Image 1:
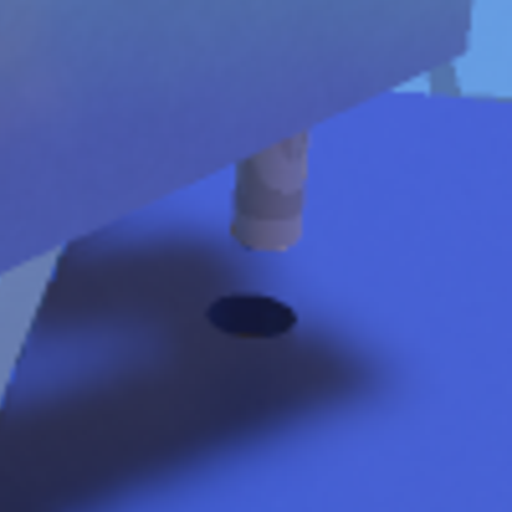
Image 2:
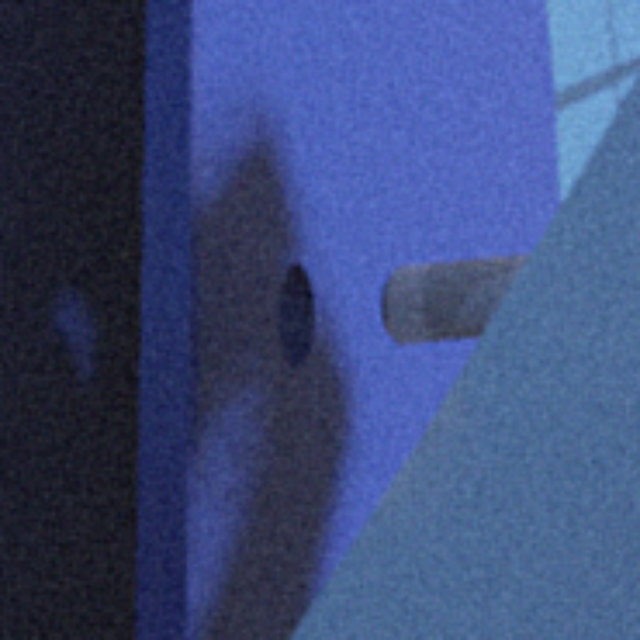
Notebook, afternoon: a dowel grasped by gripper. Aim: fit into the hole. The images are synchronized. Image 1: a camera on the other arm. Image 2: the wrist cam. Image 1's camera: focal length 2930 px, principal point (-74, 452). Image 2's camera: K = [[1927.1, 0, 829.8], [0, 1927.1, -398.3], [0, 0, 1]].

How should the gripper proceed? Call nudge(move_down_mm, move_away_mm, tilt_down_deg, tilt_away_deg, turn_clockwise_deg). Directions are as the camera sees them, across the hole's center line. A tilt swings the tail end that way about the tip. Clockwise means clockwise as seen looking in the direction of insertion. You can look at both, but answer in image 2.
nudge(0.0, -0.5, 0, 0, 0)
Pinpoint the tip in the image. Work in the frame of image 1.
(265, 243)
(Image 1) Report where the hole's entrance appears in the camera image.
(251, 315)
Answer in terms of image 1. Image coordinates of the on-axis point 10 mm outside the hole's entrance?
(262, 172)
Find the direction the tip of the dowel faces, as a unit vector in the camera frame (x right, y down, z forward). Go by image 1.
[-0.01, 0.85, 0.53]
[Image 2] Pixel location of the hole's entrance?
(297, 315)
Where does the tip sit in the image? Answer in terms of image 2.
(388, 306)
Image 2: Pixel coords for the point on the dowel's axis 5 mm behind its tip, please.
(474, 298)
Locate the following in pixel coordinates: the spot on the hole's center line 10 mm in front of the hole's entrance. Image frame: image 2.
(467, 298)
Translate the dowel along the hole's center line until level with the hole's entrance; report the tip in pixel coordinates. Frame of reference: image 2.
(300, 314)
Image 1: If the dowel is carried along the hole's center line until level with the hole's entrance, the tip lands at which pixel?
(258, 316)
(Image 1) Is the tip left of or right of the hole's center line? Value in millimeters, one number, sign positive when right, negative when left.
0
